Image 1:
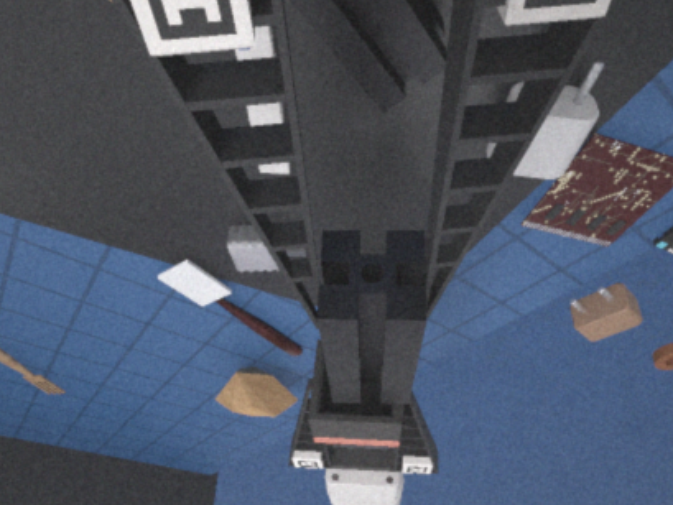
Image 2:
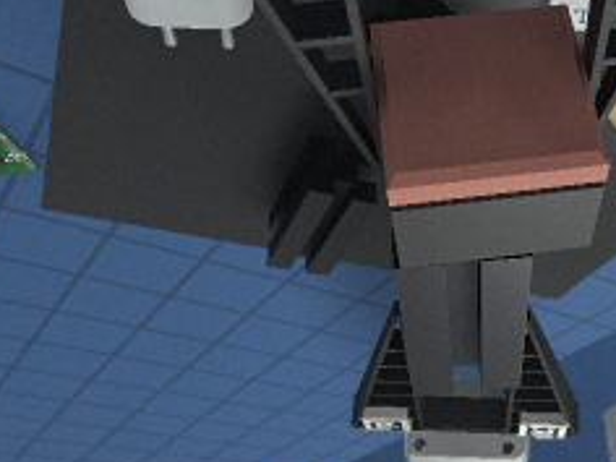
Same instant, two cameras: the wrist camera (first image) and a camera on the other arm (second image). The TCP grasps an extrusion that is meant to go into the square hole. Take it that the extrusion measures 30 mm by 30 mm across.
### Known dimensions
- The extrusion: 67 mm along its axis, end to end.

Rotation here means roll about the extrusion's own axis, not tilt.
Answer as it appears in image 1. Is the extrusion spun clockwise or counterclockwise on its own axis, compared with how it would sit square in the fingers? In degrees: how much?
clockwise, 7.9°
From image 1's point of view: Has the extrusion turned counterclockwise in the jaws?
no
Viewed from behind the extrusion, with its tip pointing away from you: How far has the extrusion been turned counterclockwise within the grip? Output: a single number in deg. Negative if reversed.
-7.9
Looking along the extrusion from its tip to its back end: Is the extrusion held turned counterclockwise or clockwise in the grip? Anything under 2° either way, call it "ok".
counterclockwise
